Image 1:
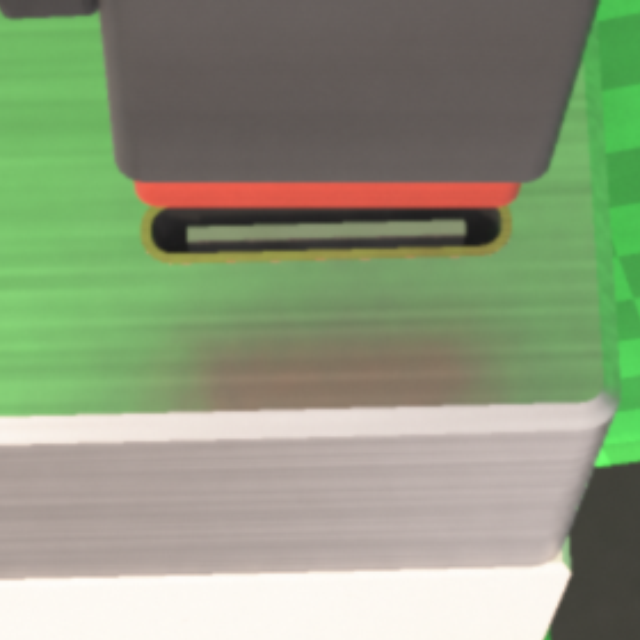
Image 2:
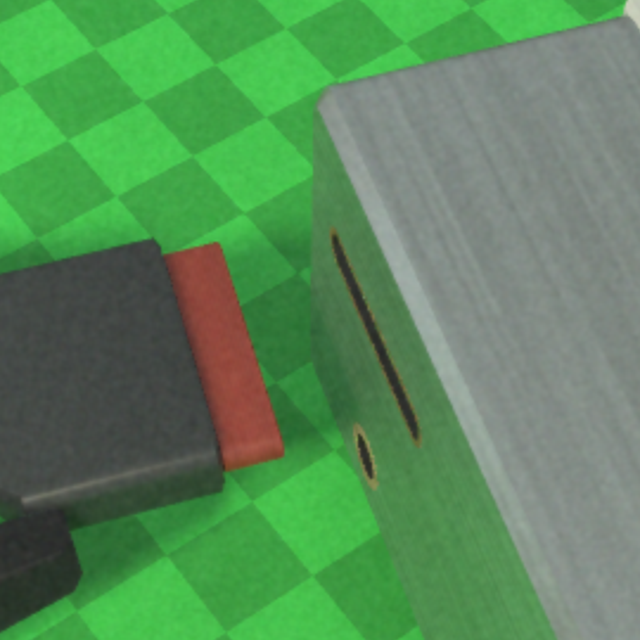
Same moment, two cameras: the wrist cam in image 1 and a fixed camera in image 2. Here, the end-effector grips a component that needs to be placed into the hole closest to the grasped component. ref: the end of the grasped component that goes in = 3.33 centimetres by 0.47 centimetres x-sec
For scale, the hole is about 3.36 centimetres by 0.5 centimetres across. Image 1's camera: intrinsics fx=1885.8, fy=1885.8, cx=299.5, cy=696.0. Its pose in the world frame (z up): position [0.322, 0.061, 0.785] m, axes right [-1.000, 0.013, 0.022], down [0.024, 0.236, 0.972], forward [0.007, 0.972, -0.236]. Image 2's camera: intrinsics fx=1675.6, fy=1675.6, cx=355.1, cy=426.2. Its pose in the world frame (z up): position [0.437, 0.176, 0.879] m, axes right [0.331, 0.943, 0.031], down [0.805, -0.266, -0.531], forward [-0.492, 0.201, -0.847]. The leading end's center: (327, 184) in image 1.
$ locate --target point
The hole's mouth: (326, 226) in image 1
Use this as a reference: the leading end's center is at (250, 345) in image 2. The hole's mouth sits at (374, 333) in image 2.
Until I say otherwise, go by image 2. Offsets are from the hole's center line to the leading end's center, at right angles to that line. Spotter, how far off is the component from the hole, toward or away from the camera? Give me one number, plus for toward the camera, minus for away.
+4 mm

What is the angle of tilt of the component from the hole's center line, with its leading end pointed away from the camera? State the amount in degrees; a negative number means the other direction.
-3.5

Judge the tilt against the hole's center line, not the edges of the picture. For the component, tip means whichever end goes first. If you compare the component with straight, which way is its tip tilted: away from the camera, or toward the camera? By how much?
Toward the camera, 3.5 degrees

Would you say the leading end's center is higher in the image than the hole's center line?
Yes

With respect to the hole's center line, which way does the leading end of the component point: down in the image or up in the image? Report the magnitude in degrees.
Down, 1.2°
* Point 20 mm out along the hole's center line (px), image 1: (326, 114)
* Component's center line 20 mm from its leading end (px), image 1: (341, 43)
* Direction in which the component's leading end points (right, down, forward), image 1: [-0.04, 0.28, 0.96]
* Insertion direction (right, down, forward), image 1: [0.01, 0.24, 0.97]
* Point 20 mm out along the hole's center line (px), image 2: (228, 373)
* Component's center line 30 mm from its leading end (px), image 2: (18, 403)
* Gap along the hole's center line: 17 mm
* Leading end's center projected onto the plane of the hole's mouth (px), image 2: (375, 312)
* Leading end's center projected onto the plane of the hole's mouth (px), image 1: (327, 272)
